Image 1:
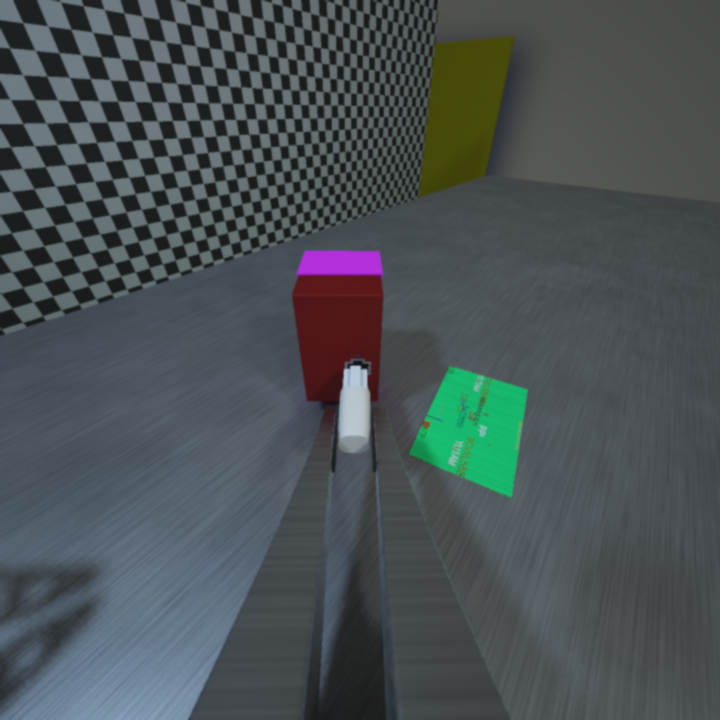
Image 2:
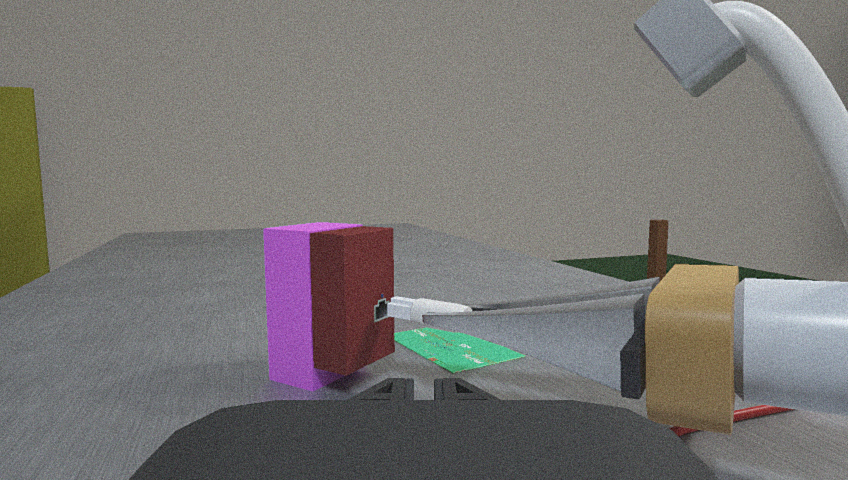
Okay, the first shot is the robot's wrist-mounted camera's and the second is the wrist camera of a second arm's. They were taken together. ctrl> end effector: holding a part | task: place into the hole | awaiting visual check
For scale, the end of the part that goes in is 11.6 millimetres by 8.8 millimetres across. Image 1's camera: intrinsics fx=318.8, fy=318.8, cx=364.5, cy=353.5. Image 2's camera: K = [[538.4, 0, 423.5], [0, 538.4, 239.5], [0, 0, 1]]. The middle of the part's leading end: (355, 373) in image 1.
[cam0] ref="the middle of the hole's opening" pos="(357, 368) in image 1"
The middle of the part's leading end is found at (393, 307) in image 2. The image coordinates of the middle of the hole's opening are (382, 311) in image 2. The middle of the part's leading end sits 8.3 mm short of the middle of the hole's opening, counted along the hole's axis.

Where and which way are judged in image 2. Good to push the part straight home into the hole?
Not yet. Shift the part 3 mm down in the image and 2 mm away from the camera. Then guide it straight in.
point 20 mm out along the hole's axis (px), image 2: (413, 316)
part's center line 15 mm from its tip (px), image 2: (417, 311)
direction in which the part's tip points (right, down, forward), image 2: [-0.85, -0.07, 0.52]
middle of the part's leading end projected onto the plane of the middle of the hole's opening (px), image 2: (380, 305)
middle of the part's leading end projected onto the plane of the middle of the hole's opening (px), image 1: (355, 363)

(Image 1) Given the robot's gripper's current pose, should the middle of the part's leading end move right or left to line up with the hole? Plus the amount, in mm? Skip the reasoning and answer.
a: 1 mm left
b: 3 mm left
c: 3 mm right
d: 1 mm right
d

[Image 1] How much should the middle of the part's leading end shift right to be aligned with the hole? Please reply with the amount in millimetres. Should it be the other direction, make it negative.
1
